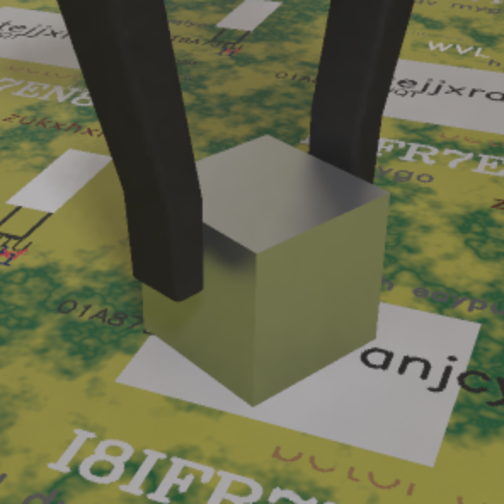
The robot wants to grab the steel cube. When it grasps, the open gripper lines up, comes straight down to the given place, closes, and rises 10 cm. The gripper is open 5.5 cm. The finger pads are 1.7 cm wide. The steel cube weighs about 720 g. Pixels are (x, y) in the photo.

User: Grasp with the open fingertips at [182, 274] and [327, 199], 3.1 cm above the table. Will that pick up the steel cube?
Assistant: Yes
